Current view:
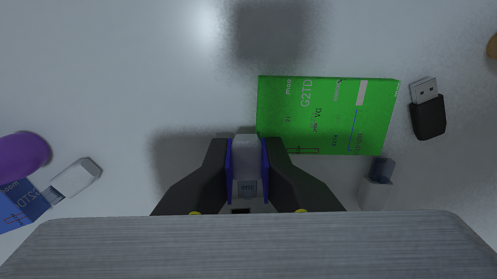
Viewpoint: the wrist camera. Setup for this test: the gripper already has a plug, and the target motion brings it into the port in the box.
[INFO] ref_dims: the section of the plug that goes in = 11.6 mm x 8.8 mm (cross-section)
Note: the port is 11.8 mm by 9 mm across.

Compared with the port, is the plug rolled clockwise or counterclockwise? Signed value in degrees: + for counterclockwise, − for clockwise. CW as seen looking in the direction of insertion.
-1

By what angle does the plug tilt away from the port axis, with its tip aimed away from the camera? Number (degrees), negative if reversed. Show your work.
If it were straight, the plug would be seen about 54° from end-on
It's seen about 49° from end-on
Its rear end leans 54 - 49 = 5° toward the camera, so its tip points away from the camera
Answer: 5

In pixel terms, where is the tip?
(247, 193)

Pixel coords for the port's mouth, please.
(240, 212)

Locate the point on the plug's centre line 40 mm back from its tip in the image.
(246, 137)

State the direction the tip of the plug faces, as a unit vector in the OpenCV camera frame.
[0.02, 0.87, 0.49]

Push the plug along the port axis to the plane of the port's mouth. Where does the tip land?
(248, 212)
